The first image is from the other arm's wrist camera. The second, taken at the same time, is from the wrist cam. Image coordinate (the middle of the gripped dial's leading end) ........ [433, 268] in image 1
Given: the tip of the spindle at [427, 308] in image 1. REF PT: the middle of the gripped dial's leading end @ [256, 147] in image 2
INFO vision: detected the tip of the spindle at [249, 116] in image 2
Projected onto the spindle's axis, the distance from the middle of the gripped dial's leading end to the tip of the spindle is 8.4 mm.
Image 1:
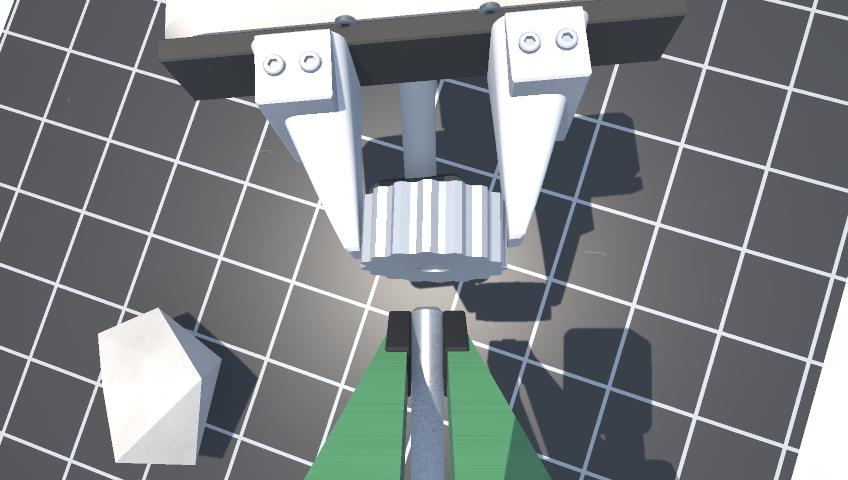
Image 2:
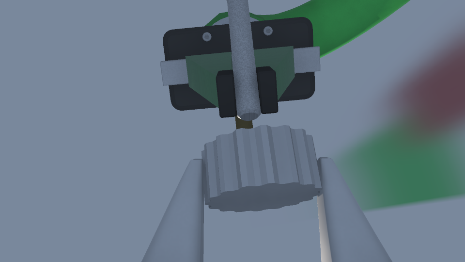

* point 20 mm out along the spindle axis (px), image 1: [426, 226]
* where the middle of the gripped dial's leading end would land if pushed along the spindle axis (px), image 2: [254, 123]
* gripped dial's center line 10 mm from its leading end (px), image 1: [434, 226]
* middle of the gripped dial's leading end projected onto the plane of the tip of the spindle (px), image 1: [433, 304]
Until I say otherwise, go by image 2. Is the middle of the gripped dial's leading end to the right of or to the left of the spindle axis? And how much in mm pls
right, 1.3 mm
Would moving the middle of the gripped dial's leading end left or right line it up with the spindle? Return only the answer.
left
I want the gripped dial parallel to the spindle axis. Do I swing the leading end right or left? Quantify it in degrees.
right, 1.2°
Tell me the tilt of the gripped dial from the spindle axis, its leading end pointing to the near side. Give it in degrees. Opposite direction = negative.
0.8
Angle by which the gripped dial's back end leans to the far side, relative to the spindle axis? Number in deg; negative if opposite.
0.8
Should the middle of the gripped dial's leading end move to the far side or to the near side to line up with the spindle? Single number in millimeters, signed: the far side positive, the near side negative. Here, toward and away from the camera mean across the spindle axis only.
-4.8
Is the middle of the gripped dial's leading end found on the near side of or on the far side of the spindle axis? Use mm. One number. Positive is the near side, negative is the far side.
-4.8
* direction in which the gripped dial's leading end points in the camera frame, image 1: [-0.02, 0.97, -0.25]
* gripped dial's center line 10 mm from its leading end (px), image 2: [261, 179]
